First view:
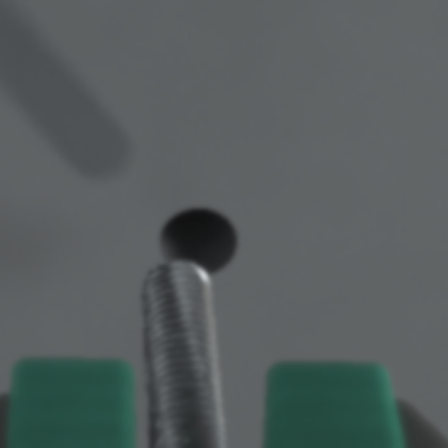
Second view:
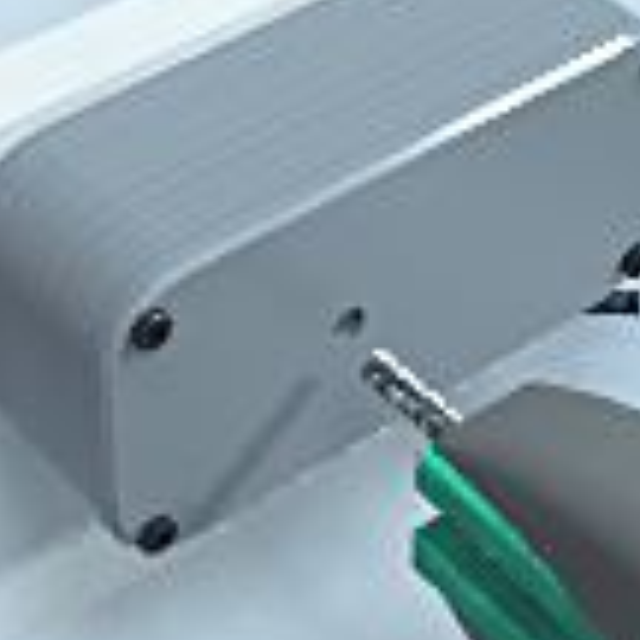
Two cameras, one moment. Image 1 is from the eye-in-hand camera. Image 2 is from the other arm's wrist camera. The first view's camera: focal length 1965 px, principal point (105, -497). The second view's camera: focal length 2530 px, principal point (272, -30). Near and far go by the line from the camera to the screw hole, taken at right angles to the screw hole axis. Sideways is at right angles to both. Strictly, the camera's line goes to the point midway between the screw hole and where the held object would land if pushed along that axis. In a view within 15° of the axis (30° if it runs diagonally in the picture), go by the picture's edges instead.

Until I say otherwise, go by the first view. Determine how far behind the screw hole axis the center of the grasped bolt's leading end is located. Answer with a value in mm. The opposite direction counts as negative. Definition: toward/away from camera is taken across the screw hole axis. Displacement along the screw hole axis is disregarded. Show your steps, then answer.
The first view: tip at (175, 287), screw hole at (198, 242)
The second view: tip at (373, 363), screw hole at (348, 326)
Let g be the gap along the axis, d the offset away from the first view's camera, and s the offset to the right in the first view
s ≈ -1.5 mm
In the first view it looks 2.3 mm out along the axis: 0.58 g + 0.81 d + 0.01 s = 2.3
In the second view it looks 4.6 mm out along the axis: 0.84 g + 0.25 d - 0.48 s = 4.6
Solving: g = 4.8 mm, d = -0.6 mm
Final answer: -0.6
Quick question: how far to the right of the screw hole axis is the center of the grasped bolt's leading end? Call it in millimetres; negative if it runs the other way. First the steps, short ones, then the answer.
Tip at (175, 287), screw hole at (198, 242)
Gap along the axis ≈ 4.8 mm
Pushed straight in, it lands at (172, 235)
Its miss has a component of 25.4 px to the left
Scale that way ≈ 16.87 px/mm
Offset = 25.4 / 16.87 = 1.5 mm
Final answer: -1.5
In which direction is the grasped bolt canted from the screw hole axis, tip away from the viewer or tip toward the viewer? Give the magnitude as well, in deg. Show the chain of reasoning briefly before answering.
If it were straight, the grasped bolt would be seen about 37° from end-on
It's seen about 37° from end-on
Its back end leans 37 - 37 = 0°
Final answer: 0 degrees
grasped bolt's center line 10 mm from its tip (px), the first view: (184, 411)
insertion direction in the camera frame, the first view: [-0.01, -0.26, 0.97]
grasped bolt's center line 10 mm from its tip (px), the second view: (432, 417)
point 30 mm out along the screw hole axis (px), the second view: (532, 490)
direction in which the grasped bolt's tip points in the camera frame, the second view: [-0.61, -0.47, 0.64]
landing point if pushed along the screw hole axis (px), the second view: (345, 338)
